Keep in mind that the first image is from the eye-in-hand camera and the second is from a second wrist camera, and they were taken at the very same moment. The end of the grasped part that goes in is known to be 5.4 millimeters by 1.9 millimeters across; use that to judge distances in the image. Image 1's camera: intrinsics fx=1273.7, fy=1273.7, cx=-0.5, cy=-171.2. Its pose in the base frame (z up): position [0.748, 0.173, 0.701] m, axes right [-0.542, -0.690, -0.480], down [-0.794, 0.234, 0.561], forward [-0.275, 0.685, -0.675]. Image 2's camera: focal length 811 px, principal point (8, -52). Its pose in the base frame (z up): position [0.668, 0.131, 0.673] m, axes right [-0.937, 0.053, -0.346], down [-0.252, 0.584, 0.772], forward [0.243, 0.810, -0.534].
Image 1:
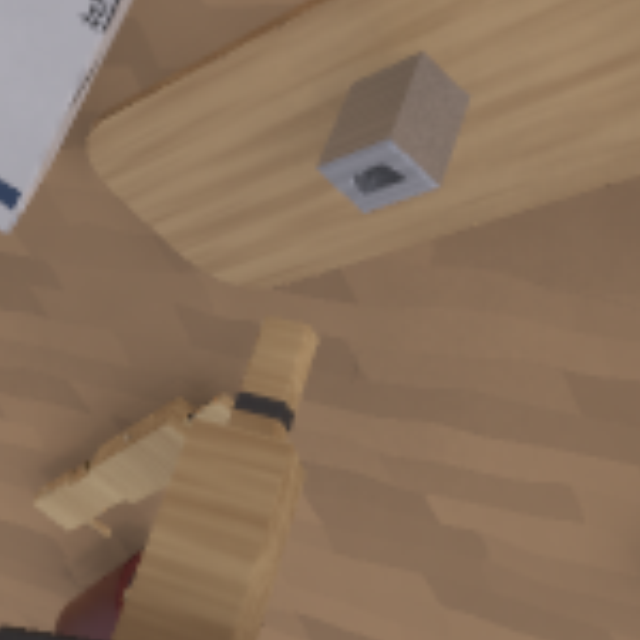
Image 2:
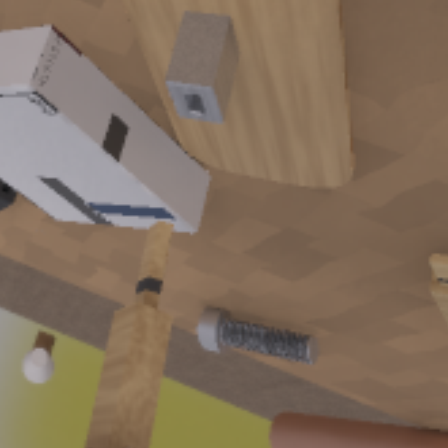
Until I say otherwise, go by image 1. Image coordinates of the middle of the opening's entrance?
(375, 180)
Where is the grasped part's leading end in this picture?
(289, 326)
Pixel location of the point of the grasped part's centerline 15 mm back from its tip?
(237, 479)
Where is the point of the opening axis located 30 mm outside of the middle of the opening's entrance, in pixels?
(275, 447)
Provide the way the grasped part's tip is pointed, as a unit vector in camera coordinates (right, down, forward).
[0.44, -0.60, 0.67]
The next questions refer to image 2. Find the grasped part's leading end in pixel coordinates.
(160, 226)
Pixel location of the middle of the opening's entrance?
(194, 104)
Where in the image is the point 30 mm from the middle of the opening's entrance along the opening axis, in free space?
(141, 308)
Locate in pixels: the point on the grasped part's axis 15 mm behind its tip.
(137, 338)
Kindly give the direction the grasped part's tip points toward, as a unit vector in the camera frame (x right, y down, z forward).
[0.30, -0.77, 0.56]
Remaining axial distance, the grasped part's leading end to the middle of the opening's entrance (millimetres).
18.0 mm
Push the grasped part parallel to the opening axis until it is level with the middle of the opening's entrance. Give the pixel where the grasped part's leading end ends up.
(189, 112)
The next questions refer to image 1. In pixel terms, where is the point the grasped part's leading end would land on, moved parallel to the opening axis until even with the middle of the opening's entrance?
(347, 179)
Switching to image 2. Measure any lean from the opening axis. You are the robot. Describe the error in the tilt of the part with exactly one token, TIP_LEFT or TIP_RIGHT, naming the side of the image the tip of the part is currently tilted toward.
TIP_LEFT
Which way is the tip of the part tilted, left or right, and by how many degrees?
Left, 3 degrees
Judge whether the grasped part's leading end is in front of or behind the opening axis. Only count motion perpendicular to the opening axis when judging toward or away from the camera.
behind
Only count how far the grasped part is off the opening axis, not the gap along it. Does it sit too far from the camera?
Yes.
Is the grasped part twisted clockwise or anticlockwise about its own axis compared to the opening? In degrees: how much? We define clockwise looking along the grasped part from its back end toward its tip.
34° clockwise
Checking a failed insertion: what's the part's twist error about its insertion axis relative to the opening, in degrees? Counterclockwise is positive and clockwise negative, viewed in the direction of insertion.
-34°
